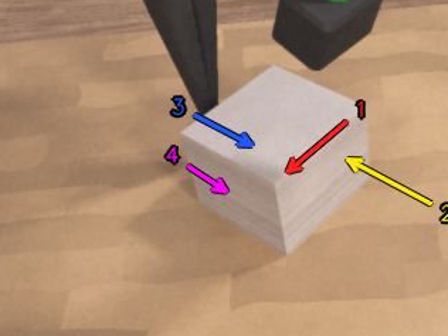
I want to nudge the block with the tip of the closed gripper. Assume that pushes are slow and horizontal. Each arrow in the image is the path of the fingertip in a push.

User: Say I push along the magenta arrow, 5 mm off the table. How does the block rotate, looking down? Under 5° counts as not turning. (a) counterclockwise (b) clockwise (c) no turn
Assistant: a
